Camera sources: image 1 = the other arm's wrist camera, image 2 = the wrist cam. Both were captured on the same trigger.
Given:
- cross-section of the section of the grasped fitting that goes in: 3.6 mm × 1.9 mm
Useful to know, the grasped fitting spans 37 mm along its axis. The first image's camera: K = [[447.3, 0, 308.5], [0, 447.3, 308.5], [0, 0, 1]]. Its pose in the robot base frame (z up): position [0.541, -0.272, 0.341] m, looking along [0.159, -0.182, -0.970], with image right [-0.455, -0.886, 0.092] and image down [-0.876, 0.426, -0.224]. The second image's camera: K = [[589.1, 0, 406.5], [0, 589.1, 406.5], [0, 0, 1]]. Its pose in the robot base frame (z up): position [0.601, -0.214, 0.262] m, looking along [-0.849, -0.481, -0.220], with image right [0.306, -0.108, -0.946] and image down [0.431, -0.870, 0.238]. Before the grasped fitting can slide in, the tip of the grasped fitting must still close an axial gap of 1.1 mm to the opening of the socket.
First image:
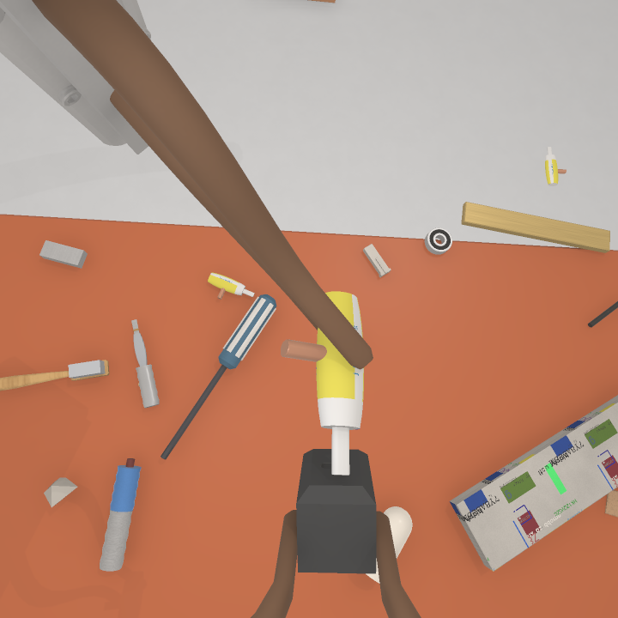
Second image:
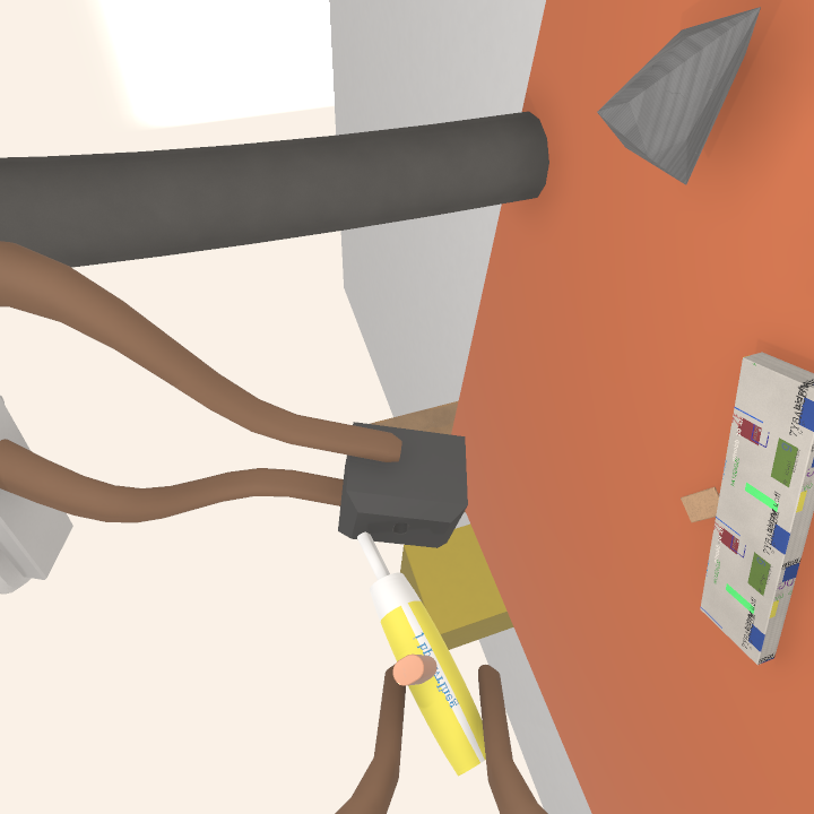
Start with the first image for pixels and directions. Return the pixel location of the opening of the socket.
(330, 465)
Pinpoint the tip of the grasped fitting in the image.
(340, 474)
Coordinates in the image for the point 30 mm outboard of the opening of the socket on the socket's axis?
(329, 319)
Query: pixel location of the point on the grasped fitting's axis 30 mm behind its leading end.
(340, 325)
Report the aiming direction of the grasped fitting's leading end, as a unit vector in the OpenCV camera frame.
[-0.02, 0.93, -0.37]
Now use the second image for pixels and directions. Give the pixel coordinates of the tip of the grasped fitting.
(363, 536)
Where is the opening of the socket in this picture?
(401, 528)
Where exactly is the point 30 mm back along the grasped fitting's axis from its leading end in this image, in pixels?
(452, 716)
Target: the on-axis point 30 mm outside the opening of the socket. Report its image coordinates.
(393, 730)
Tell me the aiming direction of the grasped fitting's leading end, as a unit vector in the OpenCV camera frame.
[-0.46, -0.76, 0.47]
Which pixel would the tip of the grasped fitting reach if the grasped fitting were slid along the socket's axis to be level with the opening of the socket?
(364, 529)
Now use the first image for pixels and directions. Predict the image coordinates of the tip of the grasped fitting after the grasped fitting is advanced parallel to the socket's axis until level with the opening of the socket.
(340, 480)
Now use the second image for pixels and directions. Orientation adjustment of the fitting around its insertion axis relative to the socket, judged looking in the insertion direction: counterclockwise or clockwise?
clockwise
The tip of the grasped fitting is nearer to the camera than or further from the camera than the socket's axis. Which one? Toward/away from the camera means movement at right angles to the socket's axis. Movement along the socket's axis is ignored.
Further
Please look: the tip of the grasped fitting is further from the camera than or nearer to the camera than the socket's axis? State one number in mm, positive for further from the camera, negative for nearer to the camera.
1.1
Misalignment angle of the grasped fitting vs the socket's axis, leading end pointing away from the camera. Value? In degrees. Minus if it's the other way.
-5
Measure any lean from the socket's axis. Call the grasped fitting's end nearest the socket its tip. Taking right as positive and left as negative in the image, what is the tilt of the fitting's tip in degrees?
-29°
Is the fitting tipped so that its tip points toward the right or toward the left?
Its tip points toward the left.
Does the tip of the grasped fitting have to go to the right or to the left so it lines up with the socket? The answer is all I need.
Right
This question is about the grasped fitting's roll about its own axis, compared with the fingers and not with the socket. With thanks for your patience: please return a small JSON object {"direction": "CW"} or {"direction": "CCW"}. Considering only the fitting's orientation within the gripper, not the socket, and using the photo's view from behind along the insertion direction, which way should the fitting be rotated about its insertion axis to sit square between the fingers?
{"direction": "CW"}
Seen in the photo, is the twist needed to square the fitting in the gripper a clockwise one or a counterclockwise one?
It's a clockwise twist.
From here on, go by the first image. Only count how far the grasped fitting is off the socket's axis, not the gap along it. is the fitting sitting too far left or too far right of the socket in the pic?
too far right
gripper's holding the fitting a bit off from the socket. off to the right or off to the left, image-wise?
to the right
